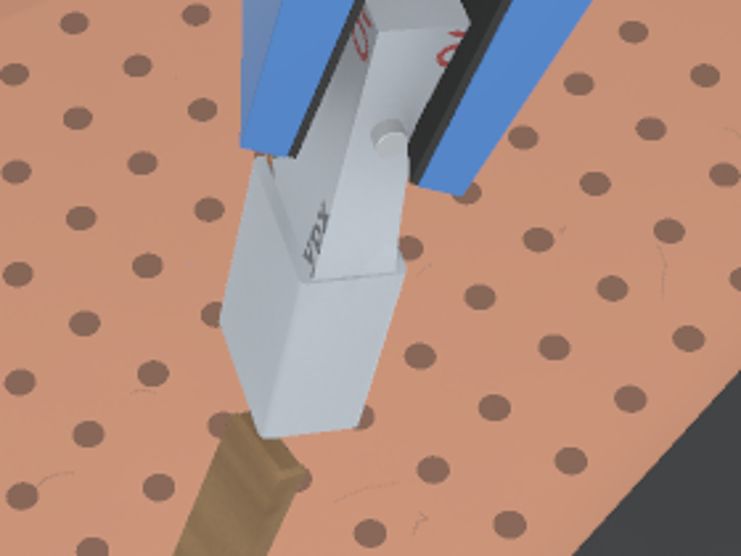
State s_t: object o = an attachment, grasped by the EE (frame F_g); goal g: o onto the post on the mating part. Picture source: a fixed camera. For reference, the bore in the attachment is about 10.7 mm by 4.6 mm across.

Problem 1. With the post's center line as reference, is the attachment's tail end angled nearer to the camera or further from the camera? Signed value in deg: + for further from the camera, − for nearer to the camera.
-7
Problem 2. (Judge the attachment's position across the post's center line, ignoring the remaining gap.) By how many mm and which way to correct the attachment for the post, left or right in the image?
1 mm right
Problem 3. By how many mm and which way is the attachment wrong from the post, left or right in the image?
1 mm left
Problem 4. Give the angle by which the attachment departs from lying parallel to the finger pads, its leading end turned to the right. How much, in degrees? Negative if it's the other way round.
8
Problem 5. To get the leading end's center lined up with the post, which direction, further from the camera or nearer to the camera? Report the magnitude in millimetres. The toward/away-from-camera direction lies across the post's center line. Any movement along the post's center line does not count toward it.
1 mm nearer
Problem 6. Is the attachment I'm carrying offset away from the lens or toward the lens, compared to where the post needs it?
It's offset away from the lens.
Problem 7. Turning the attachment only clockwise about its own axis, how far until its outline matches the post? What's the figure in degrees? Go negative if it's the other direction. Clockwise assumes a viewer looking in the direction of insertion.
-17
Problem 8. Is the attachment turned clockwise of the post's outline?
Yes.
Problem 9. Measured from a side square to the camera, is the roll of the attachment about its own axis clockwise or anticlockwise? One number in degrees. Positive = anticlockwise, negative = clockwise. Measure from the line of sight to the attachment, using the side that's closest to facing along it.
28
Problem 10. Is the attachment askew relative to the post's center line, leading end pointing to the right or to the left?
Right
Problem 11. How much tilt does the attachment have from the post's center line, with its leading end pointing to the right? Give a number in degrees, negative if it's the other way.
6
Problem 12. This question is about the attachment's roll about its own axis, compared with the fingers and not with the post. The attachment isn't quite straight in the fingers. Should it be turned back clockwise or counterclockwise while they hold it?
It should be turned back clockwise, 16 degrees.
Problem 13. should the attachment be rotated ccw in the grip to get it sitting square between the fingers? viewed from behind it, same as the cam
no
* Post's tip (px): (269, 440)
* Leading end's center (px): (287, 373)
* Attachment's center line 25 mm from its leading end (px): (331, 207)
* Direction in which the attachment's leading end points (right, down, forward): [-0.13, 0.53, 0.83]
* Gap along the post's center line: 9 mm
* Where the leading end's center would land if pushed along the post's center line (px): (262, 430)
